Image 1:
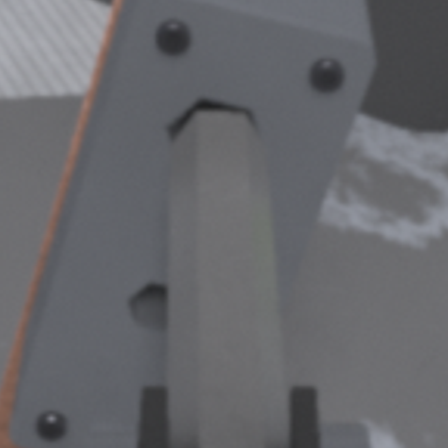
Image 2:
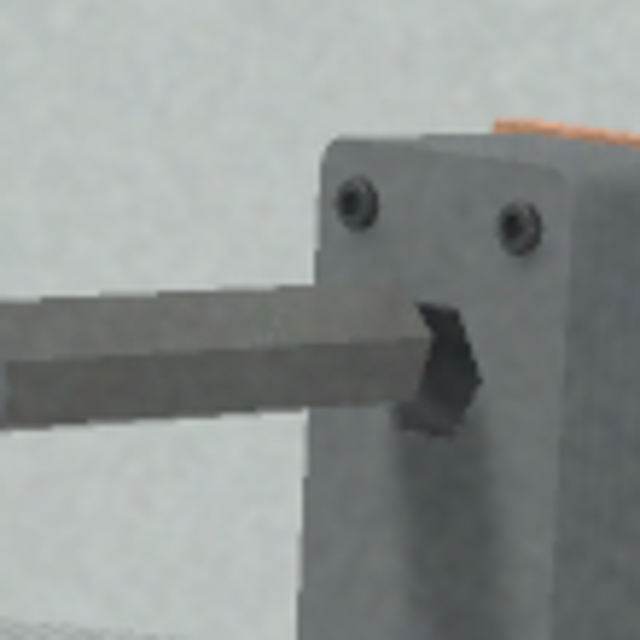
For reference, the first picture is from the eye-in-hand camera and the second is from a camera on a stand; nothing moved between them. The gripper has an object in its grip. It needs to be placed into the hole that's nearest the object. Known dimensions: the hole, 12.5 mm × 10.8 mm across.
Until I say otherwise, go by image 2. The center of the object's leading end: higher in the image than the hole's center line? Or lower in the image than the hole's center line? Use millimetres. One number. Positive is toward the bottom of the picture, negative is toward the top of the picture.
-2.6
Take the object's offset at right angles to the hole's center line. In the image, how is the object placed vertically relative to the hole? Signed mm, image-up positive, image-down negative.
+2.6 mm
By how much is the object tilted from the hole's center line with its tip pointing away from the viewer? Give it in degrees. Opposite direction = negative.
1
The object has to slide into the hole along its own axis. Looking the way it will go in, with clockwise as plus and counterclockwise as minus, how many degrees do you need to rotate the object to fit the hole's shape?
+13°
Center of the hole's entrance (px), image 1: (214, 141)
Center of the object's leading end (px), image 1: (218, 146)
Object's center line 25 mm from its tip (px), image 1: (222, 270)
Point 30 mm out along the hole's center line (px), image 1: (213, 287)
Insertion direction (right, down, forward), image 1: [-0.01, -0.42, 0.91]
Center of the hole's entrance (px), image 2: (426, 372)
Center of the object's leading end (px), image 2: (383, 344)
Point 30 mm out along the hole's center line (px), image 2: (164, 388)
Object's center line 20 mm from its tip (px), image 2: (211, 354)
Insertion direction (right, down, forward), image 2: [0.74, -0.02, 0.67]
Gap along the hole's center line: 5.1 mm
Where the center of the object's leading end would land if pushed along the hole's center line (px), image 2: (427, 341)
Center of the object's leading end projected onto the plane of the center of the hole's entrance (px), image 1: (218, 124)
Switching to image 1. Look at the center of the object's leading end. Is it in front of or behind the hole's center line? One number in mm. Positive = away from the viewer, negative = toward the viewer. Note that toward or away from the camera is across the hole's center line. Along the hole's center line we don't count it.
-2.6
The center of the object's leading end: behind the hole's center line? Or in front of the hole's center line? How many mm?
2.6 mm in front
